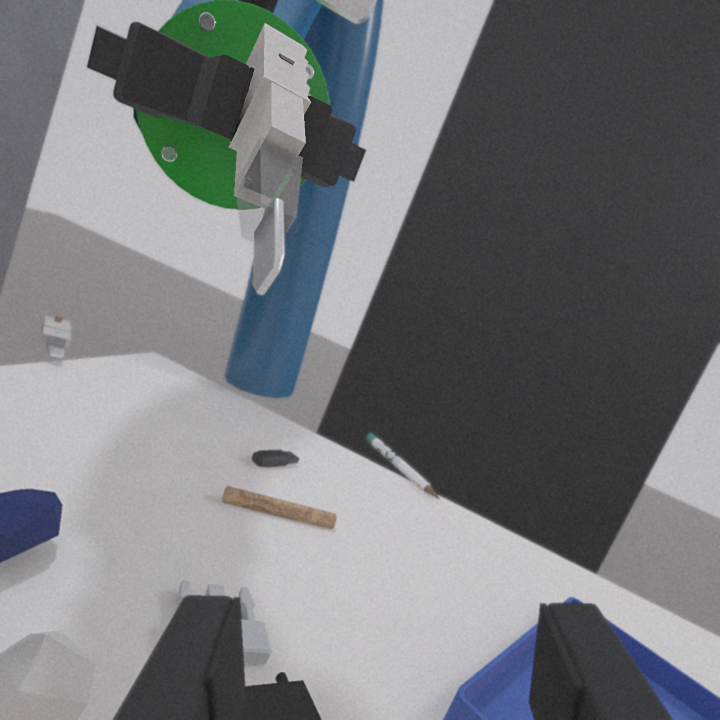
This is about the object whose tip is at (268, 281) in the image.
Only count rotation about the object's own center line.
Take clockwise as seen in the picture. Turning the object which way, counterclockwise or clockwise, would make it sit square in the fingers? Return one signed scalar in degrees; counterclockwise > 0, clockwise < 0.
3

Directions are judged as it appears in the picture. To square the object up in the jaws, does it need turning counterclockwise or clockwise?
counterclockwise

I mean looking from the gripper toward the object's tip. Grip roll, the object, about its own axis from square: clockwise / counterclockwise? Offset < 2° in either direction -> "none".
counterclockwise

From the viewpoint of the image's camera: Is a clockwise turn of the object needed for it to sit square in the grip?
no
